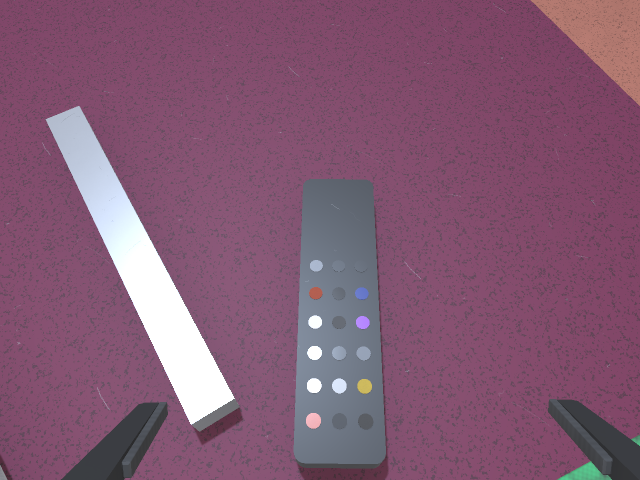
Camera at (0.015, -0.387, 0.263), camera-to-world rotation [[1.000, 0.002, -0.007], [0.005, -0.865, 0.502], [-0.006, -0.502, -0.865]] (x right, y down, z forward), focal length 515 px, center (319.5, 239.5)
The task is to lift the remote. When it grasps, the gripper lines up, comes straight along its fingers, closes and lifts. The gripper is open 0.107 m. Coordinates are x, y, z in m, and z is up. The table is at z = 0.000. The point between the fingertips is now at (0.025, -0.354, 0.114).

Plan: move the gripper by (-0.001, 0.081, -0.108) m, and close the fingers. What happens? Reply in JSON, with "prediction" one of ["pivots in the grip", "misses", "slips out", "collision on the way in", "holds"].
{"prediction": "holds"}
